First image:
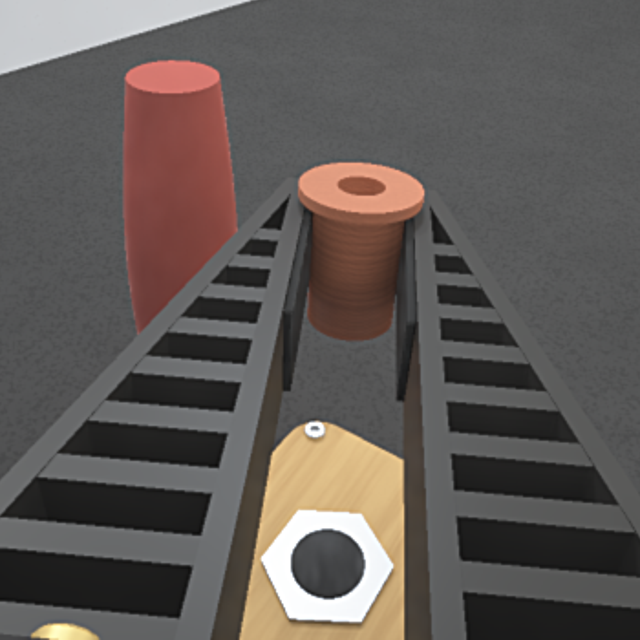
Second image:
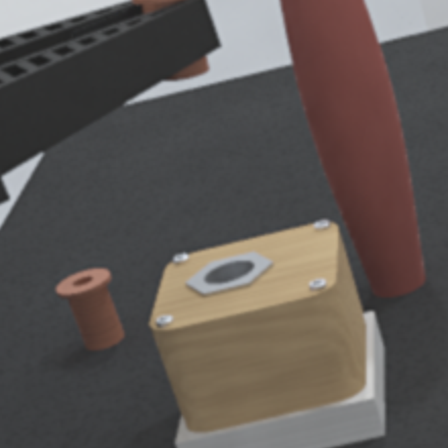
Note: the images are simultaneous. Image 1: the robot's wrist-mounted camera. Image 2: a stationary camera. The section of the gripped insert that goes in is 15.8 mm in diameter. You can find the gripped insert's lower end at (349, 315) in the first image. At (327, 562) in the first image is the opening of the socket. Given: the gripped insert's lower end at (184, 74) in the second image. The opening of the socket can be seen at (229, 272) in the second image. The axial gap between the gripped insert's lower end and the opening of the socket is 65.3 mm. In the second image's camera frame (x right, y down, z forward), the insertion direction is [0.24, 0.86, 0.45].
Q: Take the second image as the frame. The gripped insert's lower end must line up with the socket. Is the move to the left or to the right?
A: left
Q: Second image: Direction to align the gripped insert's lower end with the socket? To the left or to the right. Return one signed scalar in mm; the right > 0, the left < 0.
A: -5.8
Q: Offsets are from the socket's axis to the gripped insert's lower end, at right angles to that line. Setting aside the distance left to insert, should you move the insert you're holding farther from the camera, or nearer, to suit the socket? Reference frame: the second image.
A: Nearer
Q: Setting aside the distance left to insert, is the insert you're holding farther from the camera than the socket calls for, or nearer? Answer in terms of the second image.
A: Farther
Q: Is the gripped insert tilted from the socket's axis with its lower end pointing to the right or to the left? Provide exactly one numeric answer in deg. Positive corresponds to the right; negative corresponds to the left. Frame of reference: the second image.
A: -5.4
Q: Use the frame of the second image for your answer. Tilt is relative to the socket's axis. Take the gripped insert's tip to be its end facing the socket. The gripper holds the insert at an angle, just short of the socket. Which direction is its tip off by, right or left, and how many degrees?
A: Left, 5.4 degrees
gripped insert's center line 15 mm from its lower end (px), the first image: (356, 244)
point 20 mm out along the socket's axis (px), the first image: (332, 503)
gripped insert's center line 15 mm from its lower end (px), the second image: (173, 25)
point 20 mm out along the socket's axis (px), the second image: (210, 215)
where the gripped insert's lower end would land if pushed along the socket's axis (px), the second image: (245, 265)
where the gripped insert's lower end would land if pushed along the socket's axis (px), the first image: (330, 538)
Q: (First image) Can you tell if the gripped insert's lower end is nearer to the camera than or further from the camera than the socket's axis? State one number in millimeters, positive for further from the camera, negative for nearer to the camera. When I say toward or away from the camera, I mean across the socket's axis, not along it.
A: 6.0
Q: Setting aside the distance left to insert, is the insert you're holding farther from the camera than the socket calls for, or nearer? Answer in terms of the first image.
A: Farther
